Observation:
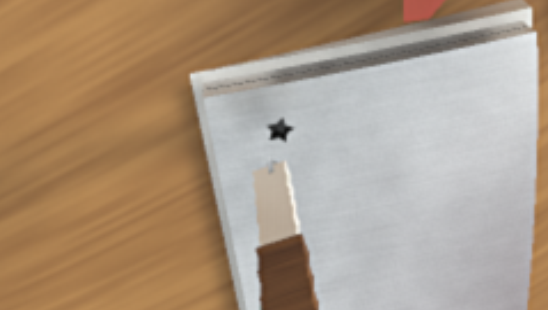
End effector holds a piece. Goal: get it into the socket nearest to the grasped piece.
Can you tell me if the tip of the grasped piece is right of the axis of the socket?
no
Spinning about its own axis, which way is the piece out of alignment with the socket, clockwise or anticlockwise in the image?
It's out anticlockwise.
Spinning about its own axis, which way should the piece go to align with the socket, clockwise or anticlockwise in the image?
It should go clockwise.
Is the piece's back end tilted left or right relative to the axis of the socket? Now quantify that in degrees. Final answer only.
0°
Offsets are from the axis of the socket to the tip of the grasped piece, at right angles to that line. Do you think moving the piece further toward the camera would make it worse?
No
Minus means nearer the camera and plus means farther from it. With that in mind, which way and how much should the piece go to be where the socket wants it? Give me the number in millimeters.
-1.7 mm
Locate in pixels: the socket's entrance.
[279, 130]
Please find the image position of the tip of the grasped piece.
[269, 163]
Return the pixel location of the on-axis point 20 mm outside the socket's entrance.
[288, 172]
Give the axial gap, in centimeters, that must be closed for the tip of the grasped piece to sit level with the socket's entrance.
1.15 cm
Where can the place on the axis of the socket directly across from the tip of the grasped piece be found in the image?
[284, 153]
